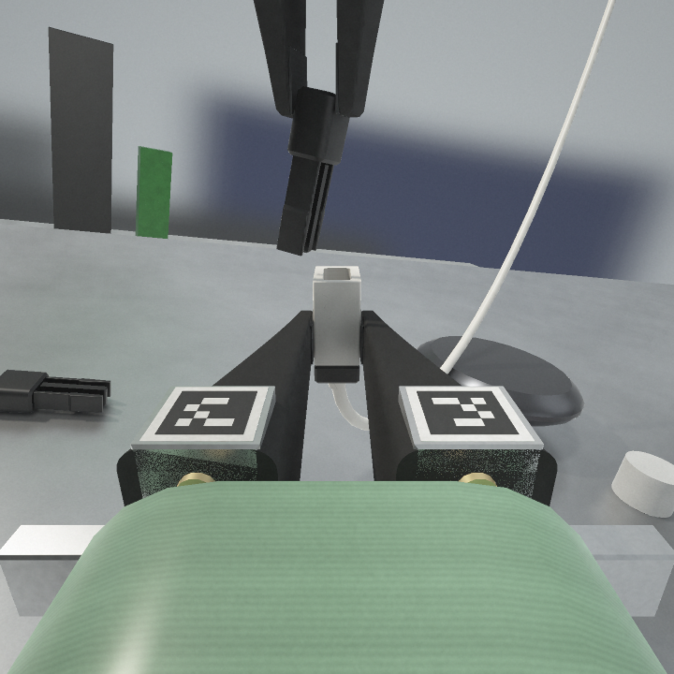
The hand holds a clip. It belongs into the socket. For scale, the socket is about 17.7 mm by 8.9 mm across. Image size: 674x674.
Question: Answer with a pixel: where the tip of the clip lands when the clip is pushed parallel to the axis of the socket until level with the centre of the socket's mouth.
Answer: [298, 277]

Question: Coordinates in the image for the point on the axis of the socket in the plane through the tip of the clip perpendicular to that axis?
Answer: [336, 246]

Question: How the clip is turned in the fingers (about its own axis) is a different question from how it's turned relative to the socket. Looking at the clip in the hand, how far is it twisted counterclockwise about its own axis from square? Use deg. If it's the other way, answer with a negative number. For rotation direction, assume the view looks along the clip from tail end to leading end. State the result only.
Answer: 0

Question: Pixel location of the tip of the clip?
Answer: [297, 249]

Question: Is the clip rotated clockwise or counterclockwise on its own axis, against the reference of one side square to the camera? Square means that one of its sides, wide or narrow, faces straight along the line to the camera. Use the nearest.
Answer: clockwise

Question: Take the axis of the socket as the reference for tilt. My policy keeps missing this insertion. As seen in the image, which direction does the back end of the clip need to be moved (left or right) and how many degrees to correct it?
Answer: Left, 13 degrees

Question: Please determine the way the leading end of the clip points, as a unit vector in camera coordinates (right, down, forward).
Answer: [-0.22, 0.91, 0.35]

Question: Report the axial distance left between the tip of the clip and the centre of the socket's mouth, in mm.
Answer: 8.5 mm

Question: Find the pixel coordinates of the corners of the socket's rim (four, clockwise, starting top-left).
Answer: [323, 267], [350, 267], [351, 280], [322, 280]

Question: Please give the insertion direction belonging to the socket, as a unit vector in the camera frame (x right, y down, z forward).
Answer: [0.00, 0.94, 0.35]

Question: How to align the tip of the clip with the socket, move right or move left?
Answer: right

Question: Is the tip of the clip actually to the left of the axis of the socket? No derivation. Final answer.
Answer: yes

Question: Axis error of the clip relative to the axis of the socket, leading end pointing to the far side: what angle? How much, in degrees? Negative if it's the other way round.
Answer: 1

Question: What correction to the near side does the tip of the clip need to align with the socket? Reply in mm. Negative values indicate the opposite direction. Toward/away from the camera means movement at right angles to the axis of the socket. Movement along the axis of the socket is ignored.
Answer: -5.0

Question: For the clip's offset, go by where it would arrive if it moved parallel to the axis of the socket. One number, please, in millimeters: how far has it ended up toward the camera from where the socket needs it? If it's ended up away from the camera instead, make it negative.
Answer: +5.0 mm

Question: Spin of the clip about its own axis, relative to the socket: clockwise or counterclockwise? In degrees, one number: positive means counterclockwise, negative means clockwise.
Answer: -15

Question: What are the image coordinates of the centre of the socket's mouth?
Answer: [336, 273]
